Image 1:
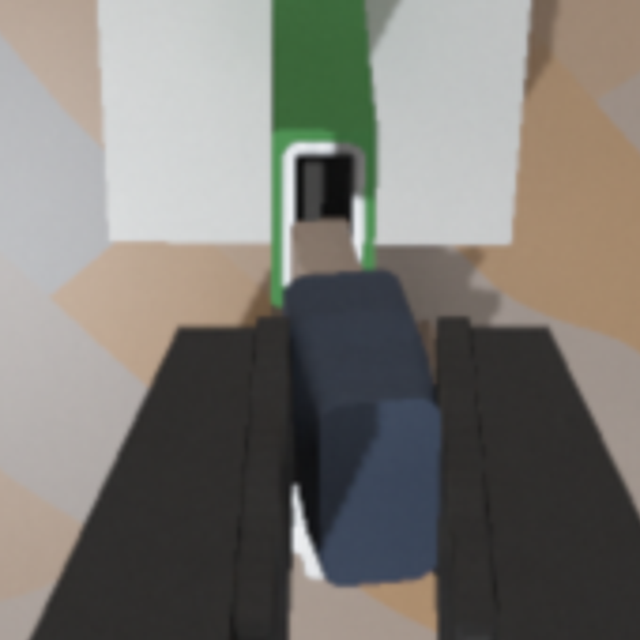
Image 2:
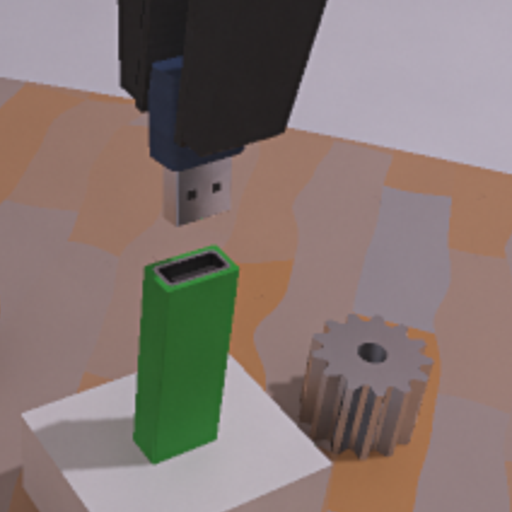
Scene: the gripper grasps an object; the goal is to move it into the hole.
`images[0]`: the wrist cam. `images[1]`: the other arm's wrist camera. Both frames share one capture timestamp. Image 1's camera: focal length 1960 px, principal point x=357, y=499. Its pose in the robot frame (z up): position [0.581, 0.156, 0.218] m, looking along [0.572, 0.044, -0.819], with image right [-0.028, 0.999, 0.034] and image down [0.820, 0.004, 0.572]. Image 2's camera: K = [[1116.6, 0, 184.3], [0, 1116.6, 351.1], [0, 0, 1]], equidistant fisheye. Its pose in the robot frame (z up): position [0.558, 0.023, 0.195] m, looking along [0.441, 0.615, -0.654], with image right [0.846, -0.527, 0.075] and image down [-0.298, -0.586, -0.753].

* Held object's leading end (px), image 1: x=318, y=288
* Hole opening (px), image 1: x=323, y=221
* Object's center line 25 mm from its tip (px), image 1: x=369, y=461
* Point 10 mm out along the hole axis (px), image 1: x=326, y=278
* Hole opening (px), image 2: x=192, y=267
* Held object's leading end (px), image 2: x=197, y=214
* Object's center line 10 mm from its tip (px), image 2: x=197, y=164
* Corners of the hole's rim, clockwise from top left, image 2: x=156, y=269, x=212, y=251, x=227, y=266, x=170, y=284
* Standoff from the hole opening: 12.6 mm
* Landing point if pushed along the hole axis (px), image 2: x=191, y=269
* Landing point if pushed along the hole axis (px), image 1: x=316, y=216
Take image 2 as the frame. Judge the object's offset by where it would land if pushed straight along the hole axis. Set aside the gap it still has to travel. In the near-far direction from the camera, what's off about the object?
It's too near the camera.
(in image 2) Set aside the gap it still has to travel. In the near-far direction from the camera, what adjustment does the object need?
Move it farther from the camera.
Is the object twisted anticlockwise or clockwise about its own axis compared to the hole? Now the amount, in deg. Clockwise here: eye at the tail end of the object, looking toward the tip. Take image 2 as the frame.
Anticlockwise, 1.6°
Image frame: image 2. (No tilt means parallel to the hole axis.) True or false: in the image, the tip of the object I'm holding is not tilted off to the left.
True
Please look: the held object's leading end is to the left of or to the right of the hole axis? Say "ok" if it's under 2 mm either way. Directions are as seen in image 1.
ok
